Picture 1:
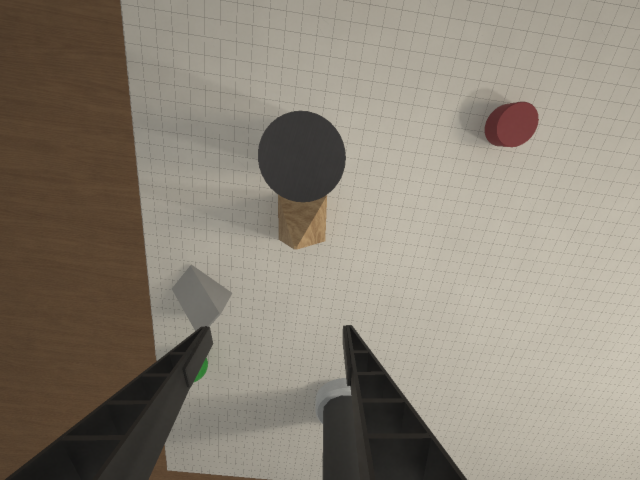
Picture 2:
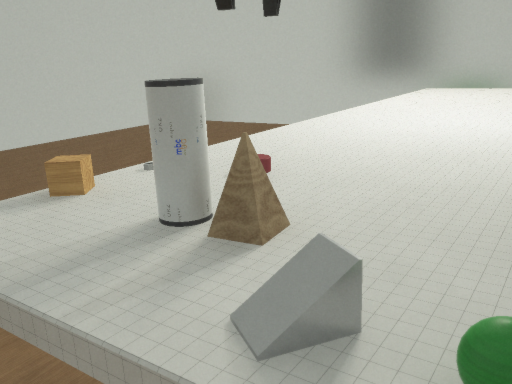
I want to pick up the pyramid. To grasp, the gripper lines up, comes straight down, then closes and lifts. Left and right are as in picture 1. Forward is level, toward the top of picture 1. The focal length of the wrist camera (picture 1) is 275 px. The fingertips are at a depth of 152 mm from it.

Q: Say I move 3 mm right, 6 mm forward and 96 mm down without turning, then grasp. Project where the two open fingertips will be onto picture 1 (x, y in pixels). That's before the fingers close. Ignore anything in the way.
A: (255, 254) and (338, 253)

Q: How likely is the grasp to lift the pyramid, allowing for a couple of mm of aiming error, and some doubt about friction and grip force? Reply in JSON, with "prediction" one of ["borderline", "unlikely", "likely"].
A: {"prediction": "borderline"}

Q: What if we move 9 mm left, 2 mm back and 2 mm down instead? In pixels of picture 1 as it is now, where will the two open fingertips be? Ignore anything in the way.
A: (198, 334) and (326, 333)

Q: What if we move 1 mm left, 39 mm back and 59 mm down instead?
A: (244, 324) and (334, 323)
